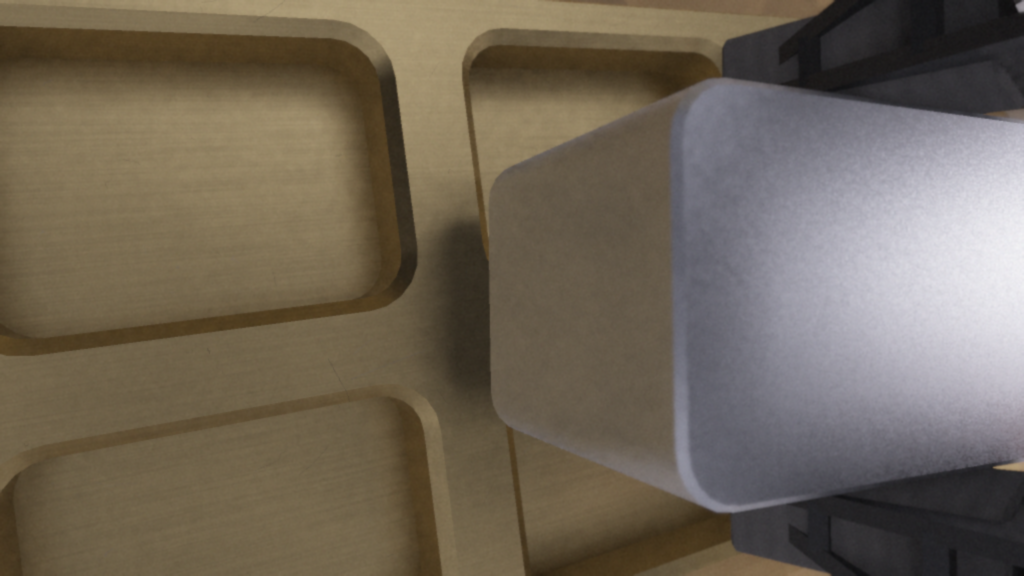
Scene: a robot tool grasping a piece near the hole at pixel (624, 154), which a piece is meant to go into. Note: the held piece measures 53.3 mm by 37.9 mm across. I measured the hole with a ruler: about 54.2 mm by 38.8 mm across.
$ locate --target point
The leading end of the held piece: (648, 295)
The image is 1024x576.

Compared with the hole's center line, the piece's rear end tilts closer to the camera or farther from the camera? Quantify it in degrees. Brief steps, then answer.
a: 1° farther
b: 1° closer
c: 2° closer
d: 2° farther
If it were straight, the piece would be seen about 37° from end-on
It's seen about 35° from end-on
Its rear end leans 37 - 35 = 2° closer to the camera, so its leading end points farther from the camera
Answer: c
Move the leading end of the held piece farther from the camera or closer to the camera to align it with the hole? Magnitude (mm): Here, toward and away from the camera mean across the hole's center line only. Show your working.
Leading end at (648, 295), hole at (624, 154)
Gap along the axis ≈ 13.1 mm
Pushed straight in, it lands at (601, 298)
Its miss has a component of 53.1 px closer to the camera
Scale that way ≈ 4.81 px/mm
Offset = 53.1 / 4.81 = 11.0 mm
Answer: Farther, 11.0 mm
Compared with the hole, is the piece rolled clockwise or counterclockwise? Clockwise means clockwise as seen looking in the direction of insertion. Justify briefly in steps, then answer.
Across its leading end, its midline runs from (646, 177) to (650, 414)
Matched to the hole, that would run from (635, 177) to (661, 412)
So it's rolled about 6° clockwise
Answer: Clockwise
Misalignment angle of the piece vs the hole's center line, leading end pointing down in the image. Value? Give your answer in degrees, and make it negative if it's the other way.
-1
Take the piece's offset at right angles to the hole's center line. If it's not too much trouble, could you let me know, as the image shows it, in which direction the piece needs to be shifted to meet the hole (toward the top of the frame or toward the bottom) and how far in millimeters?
Toward the top of the frame, 23.4 mm
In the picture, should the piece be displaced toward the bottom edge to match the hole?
No
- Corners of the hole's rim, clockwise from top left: (468, 38), (727, 49), (752, 249), (499, 281)
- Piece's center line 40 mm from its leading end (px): (879, 291)
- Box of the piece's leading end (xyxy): [490, 167, 779, 429]
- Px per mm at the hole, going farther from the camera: 4.7
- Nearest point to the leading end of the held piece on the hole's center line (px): (672, 136)
